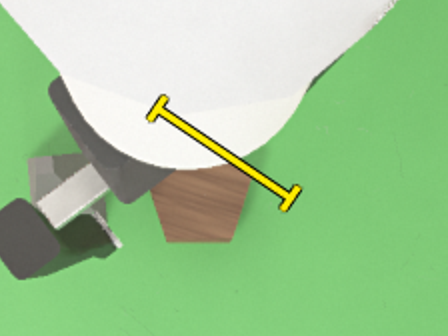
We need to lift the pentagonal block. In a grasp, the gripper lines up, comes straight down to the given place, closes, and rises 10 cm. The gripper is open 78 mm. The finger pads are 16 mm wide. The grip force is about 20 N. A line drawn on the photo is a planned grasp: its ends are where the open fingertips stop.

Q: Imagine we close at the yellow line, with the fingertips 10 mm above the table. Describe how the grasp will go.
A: It's held firmly, and lifts cleanly.
